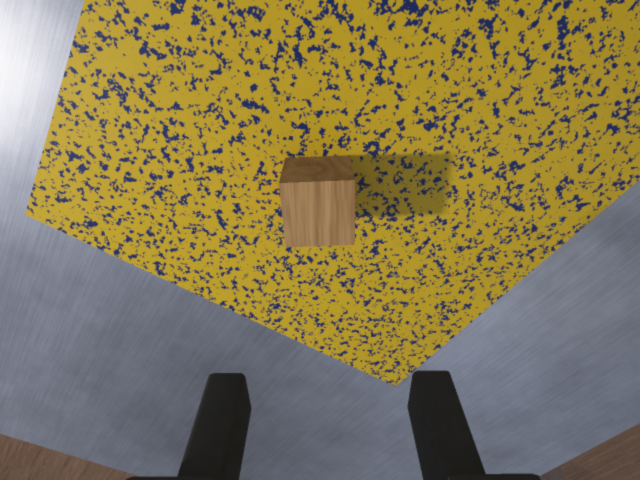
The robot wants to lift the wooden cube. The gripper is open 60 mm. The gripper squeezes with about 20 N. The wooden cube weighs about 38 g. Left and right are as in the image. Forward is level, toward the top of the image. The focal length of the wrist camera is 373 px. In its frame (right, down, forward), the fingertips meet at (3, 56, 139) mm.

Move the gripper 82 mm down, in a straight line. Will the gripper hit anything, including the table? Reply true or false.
false
